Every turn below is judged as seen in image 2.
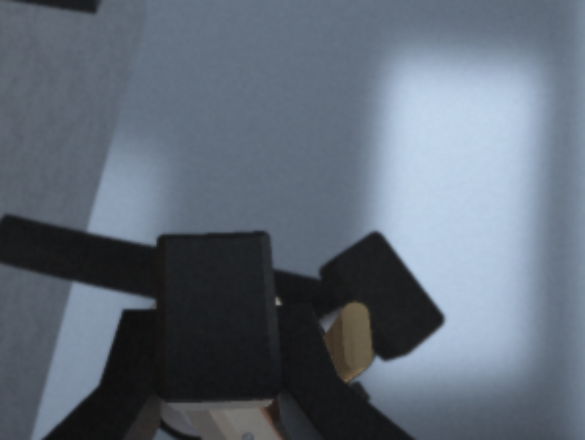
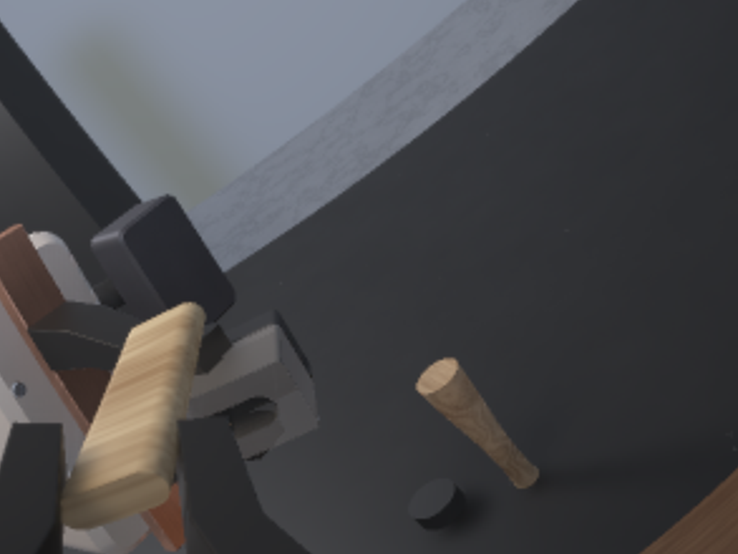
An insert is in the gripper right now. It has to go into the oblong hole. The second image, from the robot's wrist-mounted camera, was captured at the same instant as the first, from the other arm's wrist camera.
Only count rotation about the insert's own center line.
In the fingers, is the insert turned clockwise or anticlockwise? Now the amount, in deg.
30° anticlockwise

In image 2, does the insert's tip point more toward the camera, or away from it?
away
